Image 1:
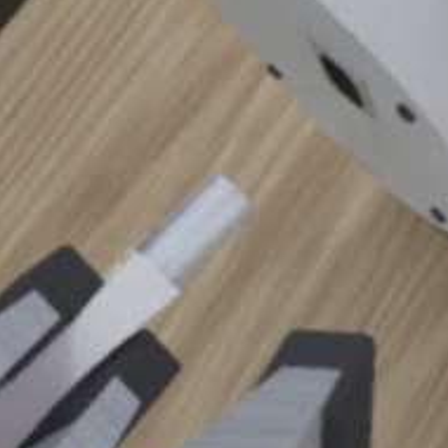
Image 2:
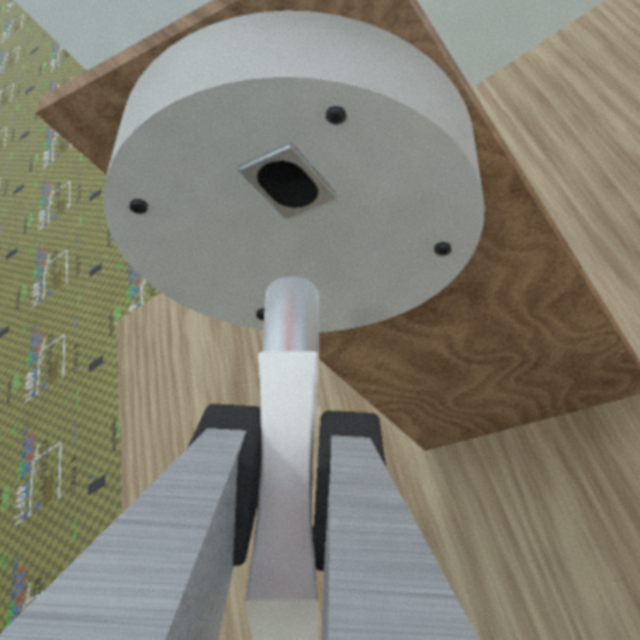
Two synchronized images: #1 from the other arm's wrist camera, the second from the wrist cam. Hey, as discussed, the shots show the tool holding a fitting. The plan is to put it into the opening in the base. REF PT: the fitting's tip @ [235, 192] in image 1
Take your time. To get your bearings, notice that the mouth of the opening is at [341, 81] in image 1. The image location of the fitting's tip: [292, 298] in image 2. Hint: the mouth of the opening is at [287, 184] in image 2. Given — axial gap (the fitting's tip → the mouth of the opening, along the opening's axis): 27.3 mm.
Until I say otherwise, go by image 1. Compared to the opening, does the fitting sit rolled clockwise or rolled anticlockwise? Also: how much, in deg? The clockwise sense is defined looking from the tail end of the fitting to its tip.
32° clockwise
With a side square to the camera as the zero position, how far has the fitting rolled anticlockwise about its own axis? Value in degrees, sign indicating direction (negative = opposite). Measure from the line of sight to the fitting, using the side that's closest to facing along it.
-5
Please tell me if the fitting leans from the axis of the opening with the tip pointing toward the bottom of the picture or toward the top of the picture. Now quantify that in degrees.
1° up
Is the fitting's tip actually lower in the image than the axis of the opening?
yes
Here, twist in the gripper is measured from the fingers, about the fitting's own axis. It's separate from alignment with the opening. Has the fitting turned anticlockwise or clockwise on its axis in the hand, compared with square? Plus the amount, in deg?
2° anticlockwise
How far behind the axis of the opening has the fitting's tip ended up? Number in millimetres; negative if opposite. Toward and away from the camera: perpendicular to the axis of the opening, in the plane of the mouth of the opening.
4.0
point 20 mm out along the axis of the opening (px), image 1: [260, 155]
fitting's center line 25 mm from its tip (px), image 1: [128, 294]
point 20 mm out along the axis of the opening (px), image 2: [283, 257]
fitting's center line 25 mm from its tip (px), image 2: [289, 413]
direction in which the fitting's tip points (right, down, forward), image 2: [-0.02, -0.73, 0.68]
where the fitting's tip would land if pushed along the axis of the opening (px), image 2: [297, 197]
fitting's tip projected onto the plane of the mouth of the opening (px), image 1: [344, 91]
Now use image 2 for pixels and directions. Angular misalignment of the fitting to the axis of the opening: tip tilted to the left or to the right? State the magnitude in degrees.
1° left
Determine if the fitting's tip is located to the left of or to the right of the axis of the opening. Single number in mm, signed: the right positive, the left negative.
2.3
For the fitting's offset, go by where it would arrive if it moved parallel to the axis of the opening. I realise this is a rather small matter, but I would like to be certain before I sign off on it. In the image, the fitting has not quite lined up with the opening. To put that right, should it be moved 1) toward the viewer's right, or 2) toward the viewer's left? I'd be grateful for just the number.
2
